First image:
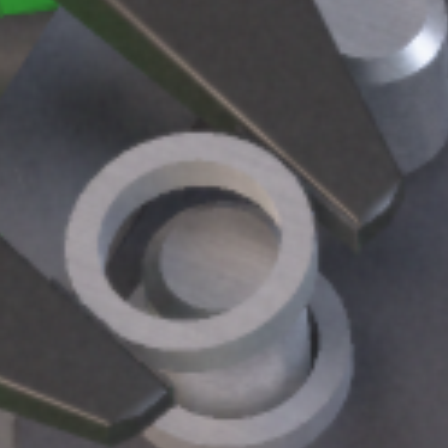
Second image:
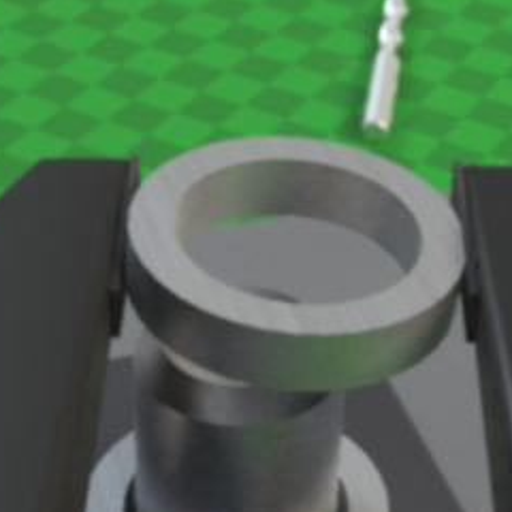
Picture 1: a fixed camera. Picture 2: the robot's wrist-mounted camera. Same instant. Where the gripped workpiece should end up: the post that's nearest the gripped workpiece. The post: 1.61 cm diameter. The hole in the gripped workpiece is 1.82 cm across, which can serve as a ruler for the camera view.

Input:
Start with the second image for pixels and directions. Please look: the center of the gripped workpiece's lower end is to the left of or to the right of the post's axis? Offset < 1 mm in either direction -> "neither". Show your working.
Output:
Lower end at (291, 285), post at (241, 333)
Gap along the axis ≈ 4.1 mm
Pushed straight on, it lands at (289, 329)
Its miss has a component of 48.3 px to the right
Scale that way ≈ 13.32 px/mm
Offset = 48.3 / 13.32 = 3.6 mm
Final answer: Right

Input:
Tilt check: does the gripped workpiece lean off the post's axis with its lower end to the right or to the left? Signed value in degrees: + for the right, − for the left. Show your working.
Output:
Lower end at (291, 285)
10 mm back along its center line: (305, 172)
If it were straight, that would be at (296, 172)
The difference has a component of 8.7 px to the right
At about 14.1 px/mm, that's 8.7 / 14.1 = 0.6 mm
Its tail end leans asin(0.6 / 10) = 3° that way, so its lower end points to the left
Final answer: -3

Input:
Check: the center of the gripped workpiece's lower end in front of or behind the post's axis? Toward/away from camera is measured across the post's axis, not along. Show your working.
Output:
The second image: lower end at (291, 285), post at (241, 333)
The first image: lower end at (195, 264), post at (220, 258)
Let g be the gap along the axis, d the offset away from the second image's camera, and s the offset to the right in the second image
s ≈ 3.6 mm
In the second image it looks 3.7 mm out along the axis: 0.78 g + 0.62 d - 0.01 s = 3.7
In the first image it looks -0.3 mm out along the axis: 0.51 g - 0.69 d - 0.52 s = -0.3
Solving: g = 4.2 mm, d = 0.8 mm
Final answer: Behind

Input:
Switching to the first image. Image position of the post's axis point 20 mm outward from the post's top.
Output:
(205, 154)

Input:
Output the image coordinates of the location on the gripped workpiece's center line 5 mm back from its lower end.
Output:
(189, 241)

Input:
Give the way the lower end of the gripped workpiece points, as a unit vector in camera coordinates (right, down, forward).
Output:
[0.03, 0.50, 0.86]

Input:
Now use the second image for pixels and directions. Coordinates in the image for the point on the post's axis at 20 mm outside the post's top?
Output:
(246, 104)

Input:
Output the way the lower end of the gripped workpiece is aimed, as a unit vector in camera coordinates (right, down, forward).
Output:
[-0.12, 0.84, 0.54]

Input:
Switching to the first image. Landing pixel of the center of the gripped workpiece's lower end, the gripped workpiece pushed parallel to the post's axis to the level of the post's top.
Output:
(199, 285)
